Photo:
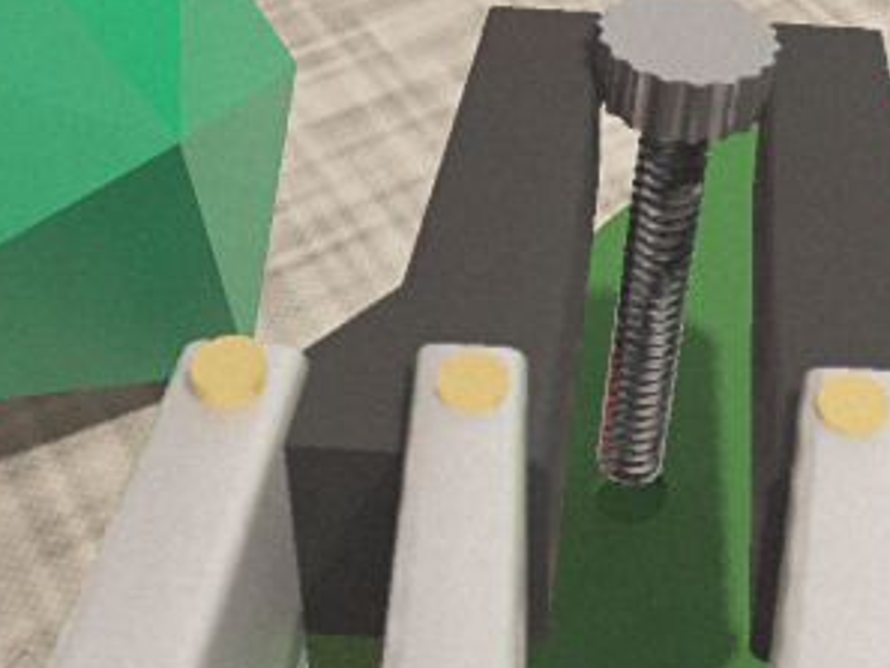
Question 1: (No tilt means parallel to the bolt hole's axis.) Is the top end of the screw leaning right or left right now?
Right
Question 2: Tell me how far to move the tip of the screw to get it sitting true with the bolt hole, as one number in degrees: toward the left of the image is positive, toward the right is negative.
-4°
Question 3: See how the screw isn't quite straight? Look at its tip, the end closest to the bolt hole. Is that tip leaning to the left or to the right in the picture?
Left
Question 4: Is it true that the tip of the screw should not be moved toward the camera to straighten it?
Yes
